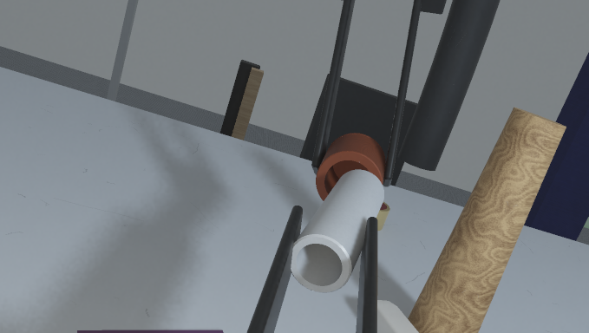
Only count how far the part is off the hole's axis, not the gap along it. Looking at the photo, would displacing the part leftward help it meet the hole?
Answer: Yes
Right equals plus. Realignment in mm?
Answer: -5.4 mm
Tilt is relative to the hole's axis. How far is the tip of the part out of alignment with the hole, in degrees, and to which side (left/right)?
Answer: 6 degrees, right
